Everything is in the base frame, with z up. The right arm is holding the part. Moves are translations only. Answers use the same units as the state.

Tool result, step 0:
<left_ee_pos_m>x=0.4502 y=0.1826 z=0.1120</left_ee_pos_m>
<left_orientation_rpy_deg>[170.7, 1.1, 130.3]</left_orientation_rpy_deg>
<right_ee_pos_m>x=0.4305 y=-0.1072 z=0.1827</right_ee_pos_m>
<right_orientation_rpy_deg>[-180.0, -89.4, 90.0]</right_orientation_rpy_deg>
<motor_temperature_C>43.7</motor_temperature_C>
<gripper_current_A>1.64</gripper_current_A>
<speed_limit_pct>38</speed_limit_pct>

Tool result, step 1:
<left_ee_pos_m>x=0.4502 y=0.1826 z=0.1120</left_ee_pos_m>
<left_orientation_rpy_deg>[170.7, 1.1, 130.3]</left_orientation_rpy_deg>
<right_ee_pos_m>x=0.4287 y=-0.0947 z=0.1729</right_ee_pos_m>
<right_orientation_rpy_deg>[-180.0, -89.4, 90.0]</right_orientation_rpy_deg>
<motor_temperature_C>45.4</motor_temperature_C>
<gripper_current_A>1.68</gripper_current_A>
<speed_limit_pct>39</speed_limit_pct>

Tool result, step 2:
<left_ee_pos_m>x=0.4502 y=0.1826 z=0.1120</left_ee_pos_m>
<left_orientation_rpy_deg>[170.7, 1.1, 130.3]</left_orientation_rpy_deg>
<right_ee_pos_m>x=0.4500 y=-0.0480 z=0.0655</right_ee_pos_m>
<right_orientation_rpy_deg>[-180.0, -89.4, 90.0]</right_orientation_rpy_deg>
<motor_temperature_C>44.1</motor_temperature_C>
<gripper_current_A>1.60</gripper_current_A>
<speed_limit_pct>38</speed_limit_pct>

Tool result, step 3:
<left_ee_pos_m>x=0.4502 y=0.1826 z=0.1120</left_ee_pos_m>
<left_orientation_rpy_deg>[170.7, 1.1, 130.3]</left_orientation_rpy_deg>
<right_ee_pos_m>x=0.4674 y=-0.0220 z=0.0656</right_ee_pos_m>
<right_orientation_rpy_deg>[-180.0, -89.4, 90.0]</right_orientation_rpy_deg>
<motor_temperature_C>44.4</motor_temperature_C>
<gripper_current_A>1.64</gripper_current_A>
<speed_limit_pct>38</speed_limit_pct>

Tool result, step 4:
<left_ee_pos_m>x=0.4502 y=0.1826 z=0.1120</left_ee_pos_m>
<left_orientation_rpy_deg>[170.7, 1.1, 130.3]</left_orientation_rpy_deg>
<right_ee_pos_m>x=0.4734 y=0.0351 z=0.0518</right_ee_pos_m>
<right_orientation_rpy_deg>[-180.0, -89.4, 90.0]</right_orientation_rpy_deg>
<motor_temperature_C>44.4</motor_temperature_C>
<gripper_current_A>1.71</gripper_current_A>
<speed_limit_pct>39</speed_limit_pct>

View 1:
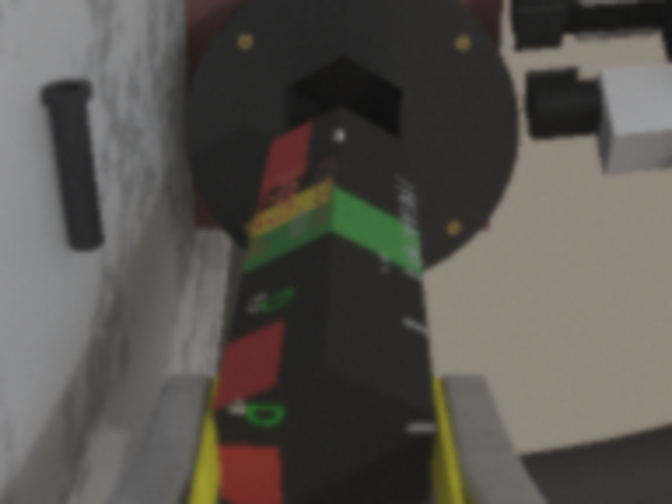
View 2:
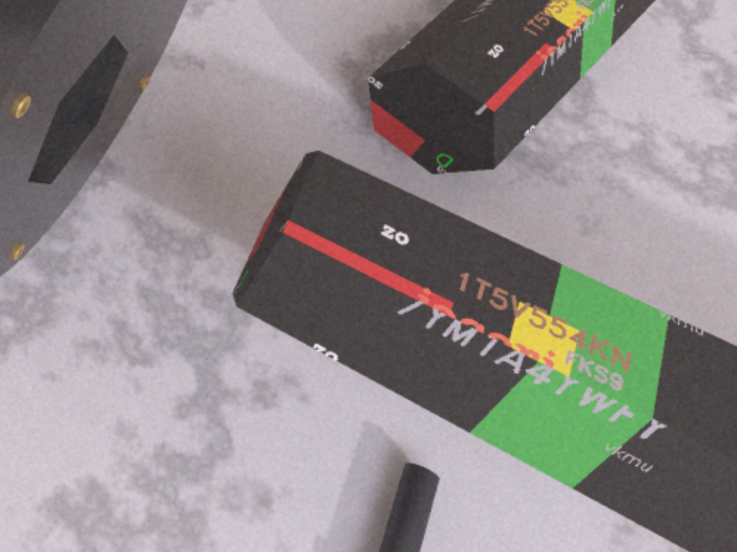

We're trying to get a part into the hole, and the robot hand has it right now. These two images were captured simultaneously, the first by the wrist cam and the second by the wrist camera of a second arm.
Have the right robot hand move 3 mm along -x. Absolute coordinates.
x=0.4704 y=0.0351 z=0.0518
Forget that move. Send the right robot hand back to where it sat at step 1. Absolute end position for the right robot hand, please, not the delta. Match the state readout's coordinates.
x=0.4287 y=-0.0947 z=0.1729
